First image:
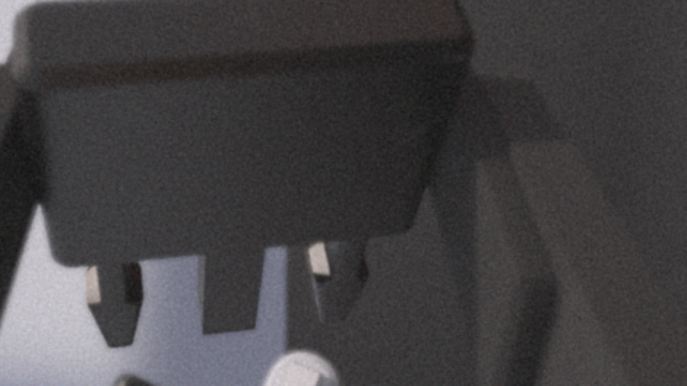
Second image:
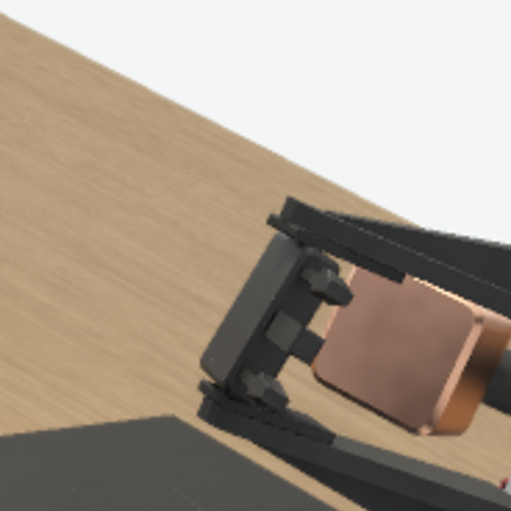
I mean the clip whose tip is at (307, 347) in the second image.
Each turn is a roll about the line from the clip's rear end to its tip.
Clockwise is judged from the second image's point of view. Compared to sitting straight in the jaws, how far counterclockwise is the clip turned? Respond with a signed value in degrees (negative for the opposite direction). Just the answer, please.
-9
